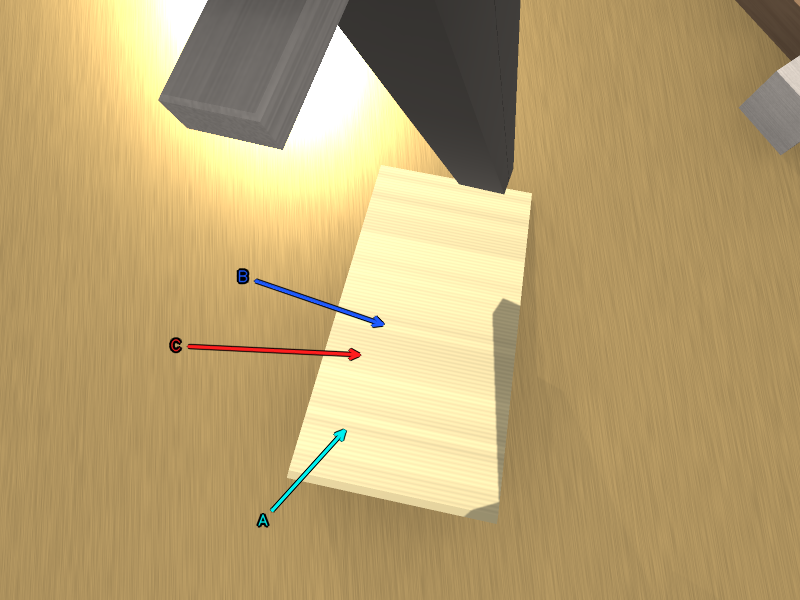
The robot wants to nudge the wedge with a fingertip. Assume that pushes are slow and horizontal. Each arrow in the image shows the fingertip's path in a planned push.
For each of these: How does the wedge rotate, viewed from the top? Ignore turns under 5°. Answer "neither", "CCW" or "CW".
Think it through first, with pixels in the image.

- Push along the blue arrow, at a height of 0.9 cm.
Center of mass: (418, 365)
Path: (256, 281) to (381, 324)
Looking along the push, its line passes 1.0 cm left of the center of mass.
Pushing on the left turns it clockwise.
Answer: CW
